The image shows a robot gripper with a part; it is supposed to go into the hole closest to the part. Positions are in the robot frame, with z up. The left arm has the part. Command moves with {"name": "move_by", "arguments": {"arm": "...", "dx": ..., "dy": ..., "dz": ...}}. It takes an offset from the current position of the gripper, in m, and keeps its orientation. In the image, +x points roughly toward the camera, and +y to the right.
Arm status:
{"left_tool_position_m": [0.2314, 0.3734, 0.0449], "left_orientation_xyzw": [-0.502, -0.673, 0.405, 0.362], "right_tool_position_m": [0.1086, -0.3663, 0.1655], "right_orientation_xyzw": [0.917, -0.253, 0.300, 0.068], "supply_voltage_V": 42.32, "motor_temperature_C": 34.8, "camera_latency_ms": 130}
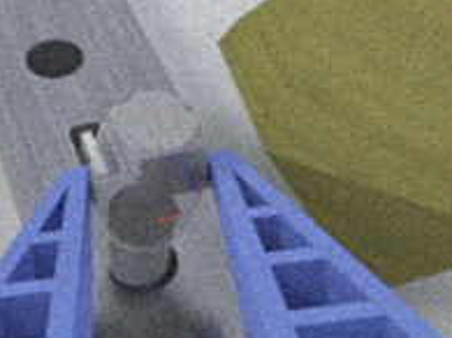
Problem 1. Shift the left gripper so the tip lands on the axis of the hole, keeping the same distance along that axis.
{"name": "move_by", "arguments": {"arm": "left", "dx": -0.0012, "dy": 0.0009, "dz": 0.0000}}
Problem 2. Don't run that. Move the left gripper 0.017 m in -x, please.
{"name": "move_by", "arguments": {"arm": "left", "dx": -0.0170, "dy": 0.0000, "dz": 0.0000}}
